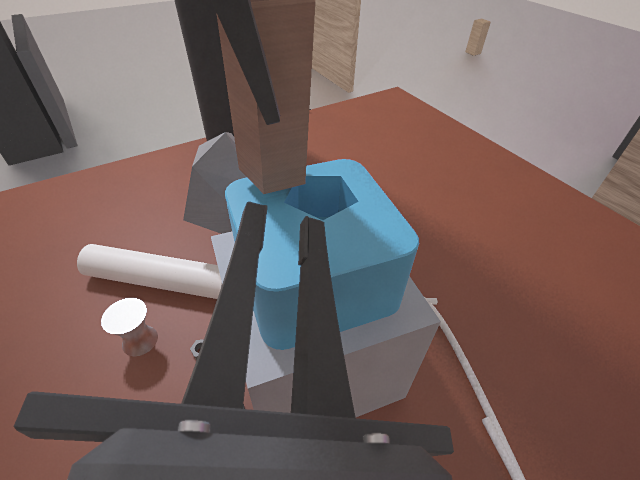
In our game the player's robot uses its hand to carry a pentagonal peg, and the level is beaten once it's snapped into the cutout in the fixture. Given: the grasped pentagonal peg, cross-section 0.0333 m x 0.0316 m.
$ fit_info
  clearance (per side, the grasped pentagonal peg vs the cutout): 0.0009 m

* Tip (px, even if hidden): (275,170)
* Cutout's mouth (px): (320,194)
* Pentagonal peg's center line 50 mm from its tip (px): (271,75)
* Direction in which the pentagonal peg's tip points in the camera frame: [-0.07, 0.58, 0.81]
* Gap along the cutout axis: 6 mm
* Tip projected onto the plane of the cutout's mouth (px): (276,179)
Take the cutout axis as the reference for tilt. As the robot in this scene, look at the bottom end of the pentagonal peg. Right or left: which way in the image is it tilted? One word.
left
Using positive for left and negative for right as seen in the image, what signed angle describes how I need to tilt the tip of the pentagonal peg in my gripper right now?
-2°
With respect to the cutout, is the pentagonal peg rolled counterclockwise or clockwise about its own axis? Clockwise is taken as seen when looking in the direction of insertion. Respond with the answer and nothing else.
Clockwise
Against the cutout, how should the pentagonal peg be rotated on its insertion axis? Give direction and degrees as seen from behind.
Anticlockwise 16°
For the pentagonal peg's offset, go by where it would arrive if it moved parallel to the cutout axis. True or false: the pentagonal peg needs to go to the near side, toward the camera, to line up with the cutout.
True
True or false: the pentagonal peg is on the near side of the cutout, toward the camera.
False
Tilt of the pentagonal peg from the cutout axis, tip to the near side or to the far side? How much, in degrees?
Far side, 9°
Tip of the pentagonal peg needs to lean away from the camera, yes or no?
No
